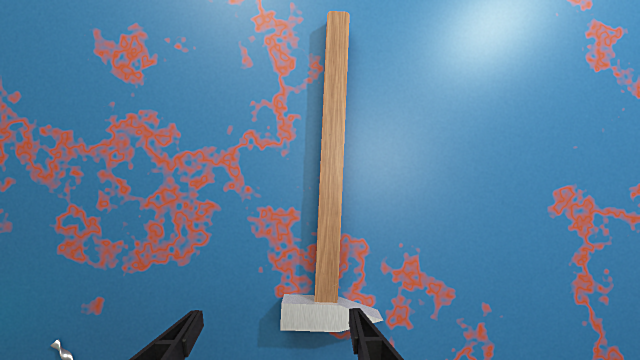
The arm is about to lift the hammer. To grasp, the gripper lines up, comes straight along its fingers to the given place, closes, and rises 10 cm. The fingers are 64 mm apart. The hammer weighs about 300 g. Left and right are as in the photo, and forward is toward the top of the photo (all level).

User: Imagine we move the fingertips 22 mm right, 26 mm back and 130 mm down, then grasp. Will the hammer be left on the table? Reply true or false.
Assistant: false

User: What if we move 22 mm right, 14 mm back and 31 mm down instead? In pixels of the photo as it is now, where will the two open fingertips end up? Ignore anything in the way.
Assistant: [265, 319] and [382, 317]

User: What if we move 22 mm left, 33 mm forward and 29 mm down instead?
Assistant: [183, 233] and [302, 232]

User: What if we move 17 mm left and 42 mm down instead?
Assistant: [200, 286] and [310, 285]

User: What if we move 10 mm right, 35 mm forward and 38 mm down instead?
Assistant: [246, 226] and [357, 226]
